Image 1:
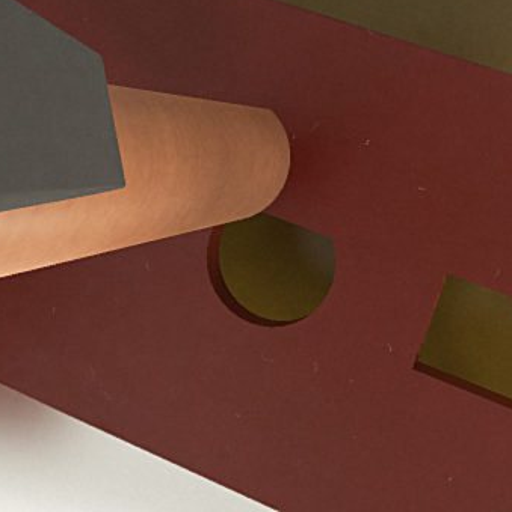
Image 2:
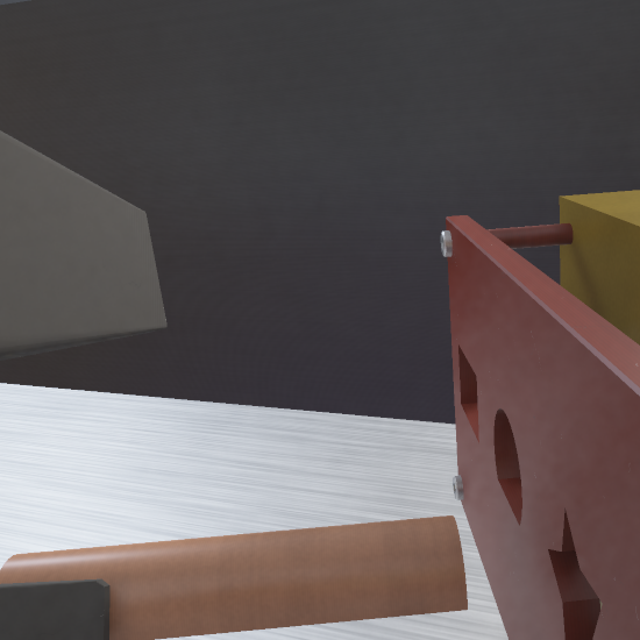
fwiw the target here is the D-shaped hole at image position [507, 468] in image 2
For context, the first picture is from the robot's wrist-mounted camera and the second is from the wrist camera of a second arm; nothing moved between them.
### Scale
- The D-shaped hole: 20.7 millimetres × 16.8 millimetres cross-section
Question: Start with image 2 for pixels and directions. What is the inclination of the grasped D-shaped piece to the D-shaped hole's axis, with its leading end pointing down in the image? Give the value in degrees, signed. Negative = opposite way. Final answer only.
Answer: 1
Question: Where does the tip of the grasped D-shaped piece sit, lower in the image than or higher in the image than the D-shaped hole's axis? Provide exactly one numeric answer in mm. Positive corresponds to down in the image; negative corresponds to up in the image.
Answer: 15.9
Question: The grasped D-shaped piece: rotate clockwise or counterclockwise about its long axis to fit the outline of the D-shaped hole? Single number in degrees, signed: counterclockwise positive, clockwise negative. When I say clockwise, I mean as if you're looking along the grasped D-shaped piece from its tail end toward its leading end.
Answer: -31
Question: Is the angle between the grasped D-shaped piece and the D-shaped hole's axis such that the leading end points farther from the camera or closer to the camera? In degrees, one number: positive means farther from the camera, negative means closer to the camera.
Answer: 0
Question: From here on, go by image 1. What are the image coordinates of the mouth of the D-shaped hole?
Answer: [270, 259]
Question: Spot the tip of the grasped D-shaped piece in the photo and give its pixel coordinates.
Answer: [228, 156]
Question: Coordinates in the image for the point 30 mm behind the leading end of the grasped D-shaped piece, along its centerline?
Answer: [129, 158]
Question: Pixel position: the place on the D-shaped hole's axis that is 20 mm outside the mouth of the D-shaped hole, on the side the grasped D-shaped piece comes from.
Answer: [222, 277]
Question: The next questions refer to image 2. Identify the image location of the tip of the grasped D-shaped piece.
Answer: [458, 571]
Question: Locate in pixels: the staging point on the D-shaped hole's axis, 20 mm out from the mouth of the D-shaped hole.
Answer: [393, 479]
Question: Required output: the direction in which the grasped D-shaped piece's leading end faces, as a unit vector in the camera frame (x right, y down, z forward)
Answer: [1.00, -0.07, 0.05]
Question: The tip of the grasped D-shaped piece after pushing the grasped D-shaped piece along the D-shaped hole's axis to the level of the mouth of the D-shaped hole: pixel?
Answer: [520, 564]
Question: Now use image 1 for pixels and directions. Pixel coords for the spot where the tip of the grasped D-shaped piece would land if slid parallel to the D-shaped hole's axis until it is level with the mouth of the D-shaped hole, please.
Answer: [252, 156]
